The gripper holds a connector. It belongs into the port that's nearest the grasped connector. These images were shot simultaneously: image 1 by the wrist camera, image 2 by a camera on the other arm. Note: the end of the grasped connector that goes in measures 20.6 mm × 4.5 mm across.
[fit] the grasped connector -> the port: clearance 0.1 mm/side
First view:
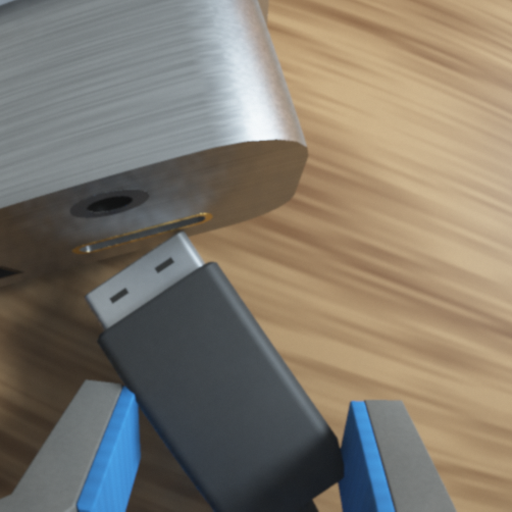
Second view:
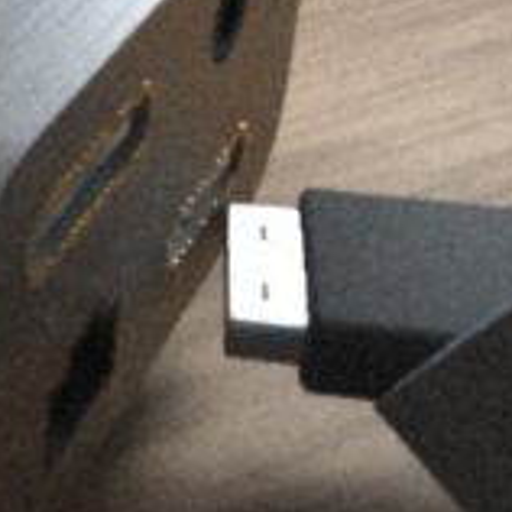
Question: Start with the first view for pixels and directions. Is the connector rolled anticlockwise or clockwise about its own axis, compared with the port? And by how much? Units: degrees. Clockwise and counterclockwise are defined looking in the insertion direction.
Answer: 1° clockwise
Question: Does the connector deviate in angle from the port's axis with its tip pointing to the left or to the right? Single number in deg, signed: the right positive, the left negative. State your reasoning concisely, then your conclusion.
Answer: Tip at (133, 265)
30 mm back along its center line: (233, 414)
If it were straight, that would be at (177, 438)
The difference has a component of 59.7 px to the right
At about 6.03 px/mm, that's 59.7 / 6.03 = 9.9 mm
Its rear end leans asin(9.9 / 30) = 19° that way, so its tip points to the left
So: -19
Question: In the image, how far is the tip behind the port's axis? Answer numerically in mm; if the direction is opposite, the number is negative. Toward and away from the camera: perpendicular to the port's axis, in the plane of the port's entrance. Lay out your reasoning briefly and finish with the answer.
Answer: The first view: tip at (133, 265), port at (141, 234)
The second view: tip at (225, 275), port at (209, 198)
Let g be the gap along the axis, d the offset away from the first view's camera, and s the offset to the right in the first view
s ≈ -2.5 mm
In the first view it looks 4.8 mm out along the axis: 0.98 g + 0.22 d = 4.8
In the second view it looks 6.8 mm across the axis (down is positive): 0.89 d - 0.45 s = 6.8
Solving: g = 3.5 mm, d = 6.4 mm
So: +6.4
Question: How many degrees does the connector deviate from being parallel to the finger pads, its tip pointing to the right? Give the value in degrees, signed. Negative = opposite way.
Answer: -38
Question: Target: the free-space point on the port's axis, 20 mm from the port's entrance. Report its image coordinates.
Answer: (172, 357)
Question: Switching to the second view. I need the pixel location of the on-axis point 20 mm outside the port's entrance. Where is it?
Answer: (422, 259)
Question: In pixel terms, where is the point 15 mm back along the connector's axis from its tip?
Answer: (388, 294)
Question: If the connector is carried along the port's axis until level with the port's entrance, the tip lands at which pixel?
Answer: (190, 264)
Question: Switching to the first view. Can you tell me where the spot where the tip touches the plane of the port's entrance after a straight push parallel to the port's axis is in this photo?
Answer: (128, 245)
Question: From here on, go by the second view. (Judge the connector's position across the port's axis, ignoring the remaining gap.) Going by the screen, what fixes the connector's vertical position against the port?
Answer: Bring it higher
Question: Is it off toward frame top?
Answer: No
